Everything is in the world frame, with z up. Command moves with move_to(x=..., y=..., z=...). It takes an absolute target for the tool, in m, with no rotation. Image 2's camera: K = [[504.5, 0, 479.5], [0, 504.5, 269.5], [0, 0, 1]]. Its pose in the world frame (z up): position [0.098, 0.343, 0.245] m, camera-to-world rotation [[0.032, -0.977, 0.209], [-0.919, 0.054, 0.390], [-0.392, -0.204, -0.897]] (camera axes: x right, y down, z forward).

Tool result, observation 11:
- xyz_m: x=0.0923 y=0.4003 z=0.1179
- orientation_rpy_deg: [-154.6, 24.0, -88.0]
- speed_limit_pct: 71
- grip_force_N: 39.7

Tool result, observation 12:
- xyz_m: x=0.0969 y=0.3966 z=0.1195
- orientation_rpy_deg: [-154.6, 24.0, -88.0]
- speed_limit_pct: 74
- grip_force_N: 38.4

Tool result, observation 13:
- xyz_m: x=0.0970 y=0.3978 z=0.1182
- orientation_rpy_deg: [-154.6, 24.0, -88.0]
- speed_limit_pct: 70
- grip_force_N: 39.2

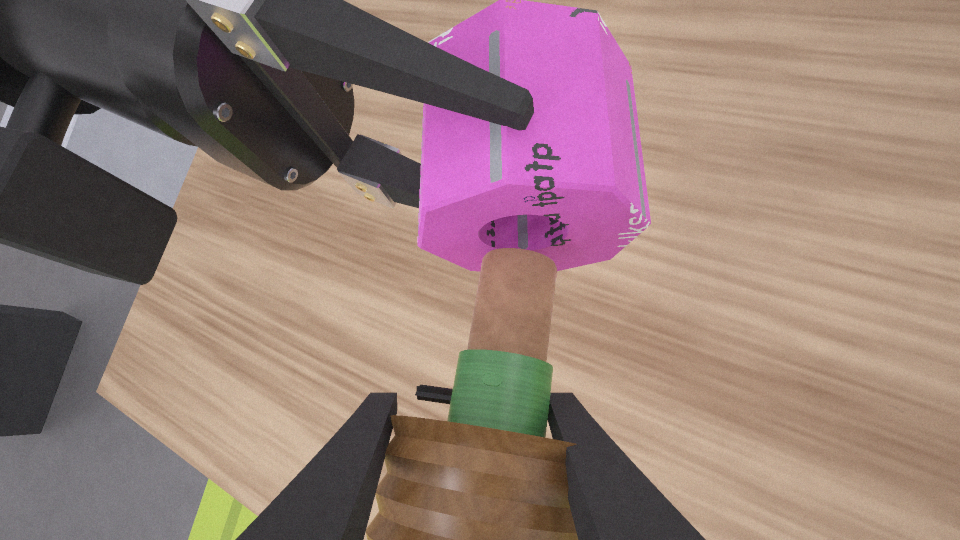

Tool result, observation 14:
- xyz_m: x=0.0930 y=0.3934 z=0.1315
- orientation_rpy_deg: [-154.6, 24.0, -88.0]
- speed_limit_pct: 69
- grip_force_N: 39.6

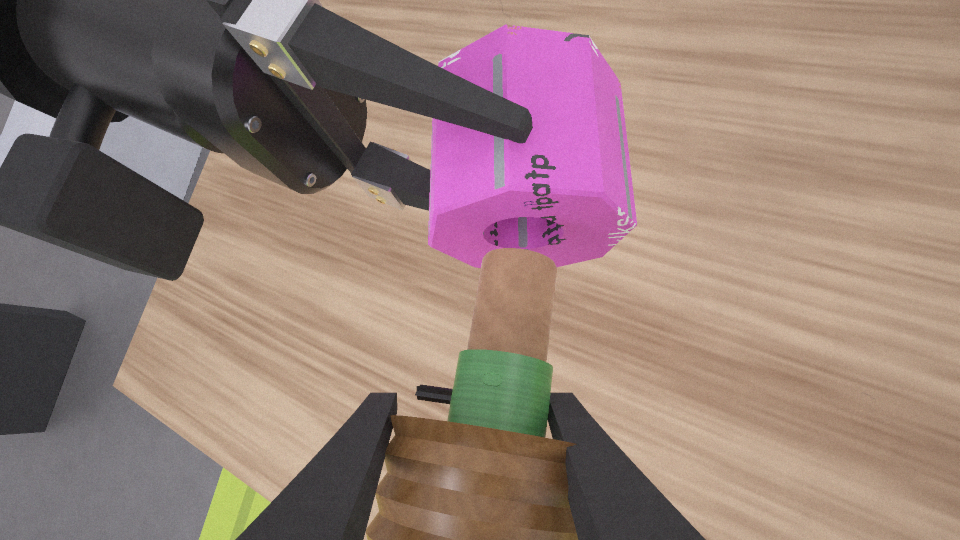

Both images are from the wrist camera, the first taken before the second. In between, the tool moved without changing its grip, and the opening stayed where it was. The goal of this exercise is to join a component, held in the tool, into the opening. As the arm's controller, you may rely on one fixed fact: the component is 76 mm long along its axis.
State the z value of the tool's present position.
0.1315 m
